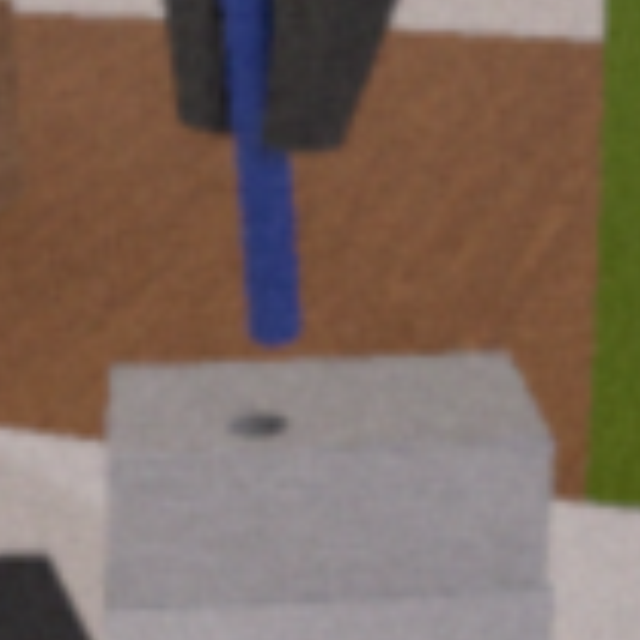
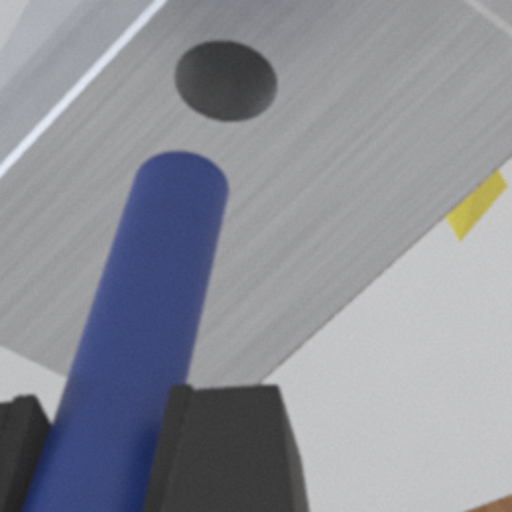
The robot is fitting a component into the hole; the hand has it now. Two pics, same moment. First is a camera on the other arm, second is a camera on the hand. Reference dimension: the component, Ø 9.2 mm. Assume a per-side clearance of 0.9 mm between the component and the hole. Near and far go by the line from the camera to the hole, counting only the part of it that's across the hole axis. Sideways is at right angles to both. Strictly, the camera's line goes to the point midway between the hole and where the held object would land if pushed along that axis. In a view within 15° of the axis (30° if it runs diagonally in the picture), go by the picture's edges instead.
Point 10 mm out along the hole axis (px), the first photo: (258, 372)
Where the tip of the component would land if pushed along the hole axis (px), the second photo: (208, 98)
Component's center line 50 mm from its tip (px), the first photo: (255, 56)
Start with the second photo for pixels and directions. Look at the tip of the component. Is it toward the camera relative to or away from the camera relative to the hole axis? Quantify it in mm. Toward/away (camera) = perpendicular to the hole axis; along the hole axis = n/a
Away, 3 mm
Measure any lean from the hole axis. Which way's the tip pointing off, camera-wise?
Away from the camera.
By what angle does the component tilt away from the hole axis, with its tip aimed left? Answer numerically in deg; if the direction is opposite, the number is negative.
1
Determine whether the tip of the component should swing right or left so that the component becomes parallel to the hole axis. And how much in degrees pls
Right, 1°
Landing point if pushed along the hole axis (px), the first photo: (276, 424)
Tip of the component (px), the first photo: (275, 339)
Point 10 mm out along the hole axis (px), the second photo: (212, 132)
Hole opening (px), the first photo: (258, 424)
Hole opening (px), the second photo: (226, 82)
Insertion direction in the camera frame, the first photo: [0.05, 0.96, 0.29]
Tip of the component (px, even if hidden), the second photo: (183, 182)
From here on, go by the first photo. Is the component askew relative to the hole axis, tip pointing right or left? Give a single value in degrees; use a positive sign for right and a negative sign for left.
3
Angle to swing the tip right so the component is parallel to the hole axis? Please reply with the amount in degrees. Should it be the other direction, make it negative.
-3
